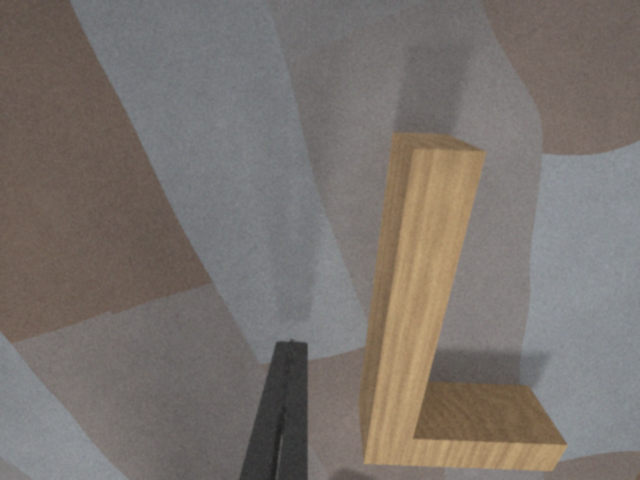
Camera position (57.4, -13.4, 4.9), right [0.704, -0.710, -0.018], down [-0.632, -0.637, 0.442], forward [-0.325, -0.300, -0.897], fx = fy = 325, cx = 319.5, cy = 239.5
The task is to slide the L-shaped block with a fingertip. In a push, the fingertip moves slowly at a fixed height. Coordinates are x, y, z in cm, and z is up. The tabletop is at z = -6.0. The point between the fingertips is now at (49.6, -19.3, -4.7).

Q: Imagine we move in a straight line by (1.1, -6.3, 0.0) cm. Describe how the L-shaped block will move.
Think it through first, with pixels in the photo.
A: The push goes from (292, 352) to (412, 415).
In the photo, it goes mostly right.
The center of mass is at (425, 358).
The push's line passes below the center of mass.
Pushing right, below the center of mass, turns it counterclockwise.
Answer: It slides, and turns counterclockwise by about 15° (seen from above).
